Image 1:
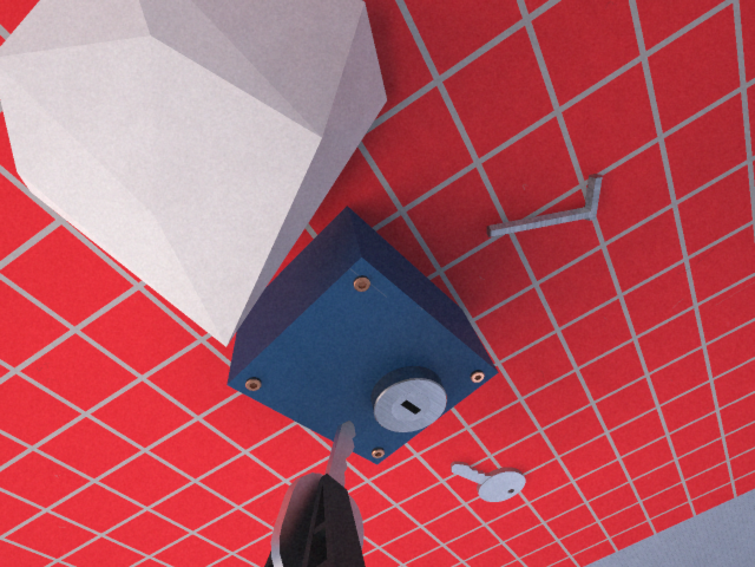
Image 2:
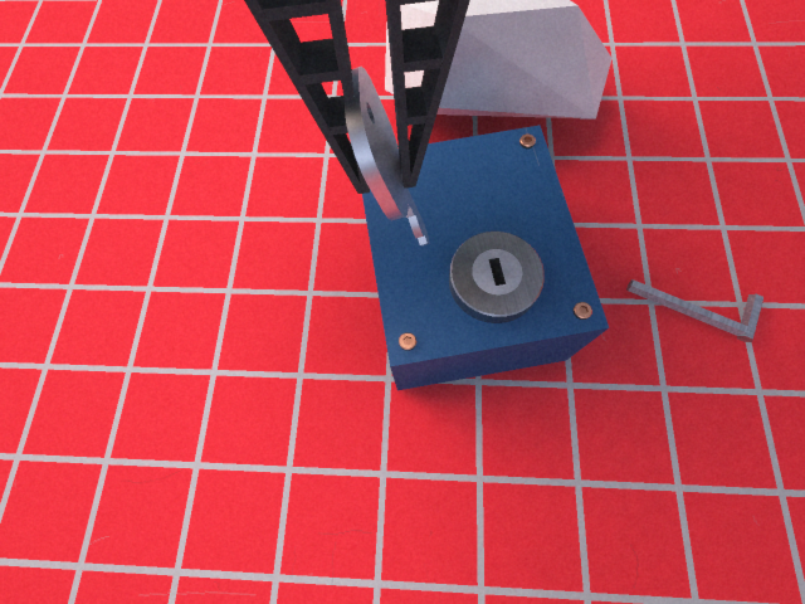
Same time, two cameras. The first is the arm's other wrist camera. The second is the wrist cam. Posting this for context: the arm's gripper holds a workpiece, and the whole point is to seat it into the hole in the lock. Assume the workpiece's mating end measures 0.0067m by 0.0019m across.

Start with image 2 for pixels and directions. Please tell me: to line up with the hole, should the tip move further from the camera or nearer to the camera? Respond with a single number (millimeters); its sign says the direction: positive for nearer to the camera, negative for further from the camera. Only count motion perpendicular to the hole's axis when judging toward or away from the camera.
+4.7
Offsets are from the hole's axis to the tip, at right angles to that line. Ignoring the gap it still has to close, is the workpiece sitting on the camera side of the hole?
No
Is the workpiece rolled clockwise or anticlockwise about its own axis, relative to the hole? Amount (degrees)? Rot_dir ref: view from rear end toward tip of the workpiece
3 deg clockwise
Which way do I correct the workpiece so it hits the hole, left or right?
right
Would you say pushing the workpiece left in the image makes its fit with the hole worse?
Yes
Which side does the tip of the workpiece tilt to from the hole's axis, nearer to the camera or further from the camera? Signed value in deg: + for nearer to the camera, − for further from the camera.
+4
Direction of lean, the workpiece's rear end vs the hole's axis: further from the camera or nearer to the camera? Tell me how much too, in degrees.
4 deg further
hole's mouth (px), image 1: (411, 407)
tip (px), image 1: (349, 423)
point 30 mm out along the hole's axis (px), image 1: (437, 494)
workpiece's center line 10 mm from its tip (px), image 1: (342, 450)
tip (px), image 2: (425, 241)
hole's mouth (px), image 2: (497, 271)
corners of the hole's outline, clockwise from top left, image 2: (488, 259), (498, 257), (506, 284), (495, 286)
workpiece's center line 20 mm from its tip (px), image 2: (401, 192)
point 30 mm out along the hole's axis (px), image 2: (520, 209)
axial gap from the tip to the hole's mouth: 0.6 mm
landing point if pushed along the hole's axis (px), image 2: (425, 242)
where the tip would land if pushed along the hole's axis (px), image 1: (349, 421)
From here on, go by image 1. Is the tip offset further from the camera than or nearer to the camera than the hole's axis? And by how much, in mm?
0.0 mm
